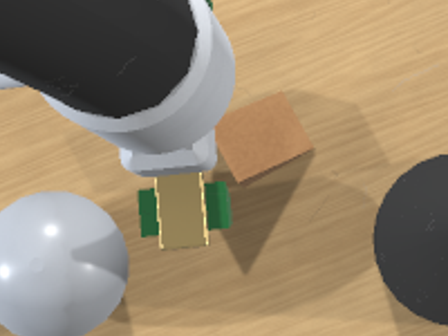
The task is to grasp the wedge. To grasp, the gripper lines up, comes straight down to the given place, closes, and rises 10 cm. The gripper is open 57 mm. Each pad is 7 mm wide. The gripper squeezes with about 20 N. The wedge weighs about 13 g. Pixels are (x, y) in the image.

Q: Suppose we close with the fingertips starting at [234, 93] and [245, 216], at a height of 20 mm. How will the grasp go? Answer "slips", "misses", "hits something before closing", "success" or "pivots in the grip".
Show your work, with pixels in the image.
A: Way in: clear.
The fingers overlap it by 12 mm from their tips.
Width at the pads: 35 mm
Once gripped, the pads press on it about 15° from head-on.
Weight: about 13 g
Center of mass: [251, 142], 8 mm horizontally from the middle of where it's gripped
The pads can hold that.
Answer: success
